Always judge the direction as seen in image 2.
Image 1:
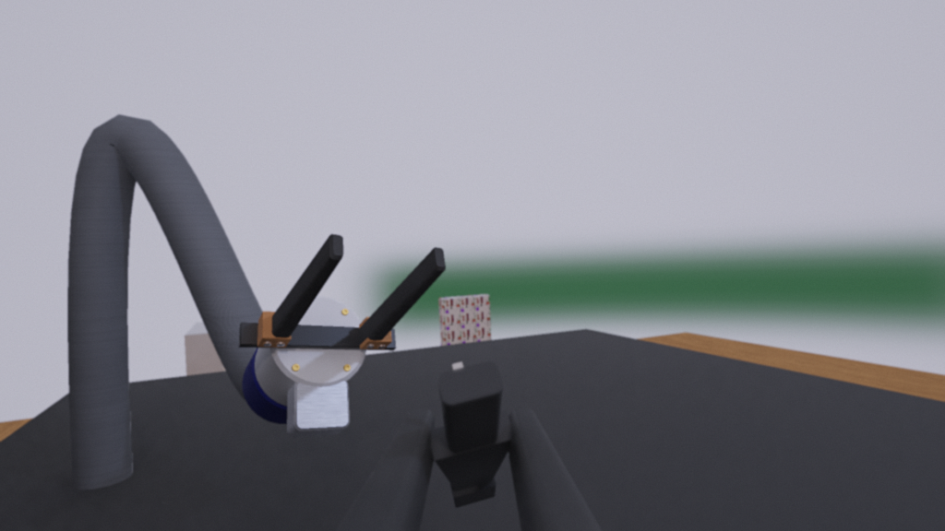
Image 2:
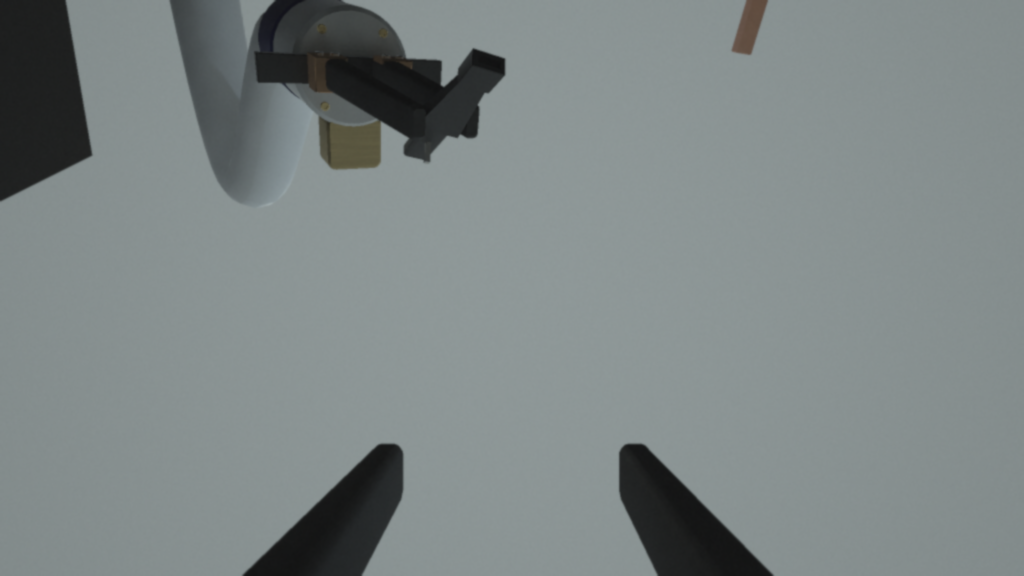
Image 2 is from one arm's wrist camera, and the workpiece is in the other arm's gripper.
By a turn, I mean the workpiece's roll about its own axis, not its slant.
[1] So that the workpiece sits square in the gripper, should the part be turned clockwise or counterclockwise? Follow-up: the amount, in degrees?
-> counterclockwise, 15 degrees

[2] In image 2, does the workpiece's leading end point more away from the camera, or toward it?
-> toward

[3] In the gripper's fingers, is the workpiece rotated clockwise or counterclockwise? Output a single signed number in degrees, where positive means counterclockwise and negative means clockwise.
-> -15
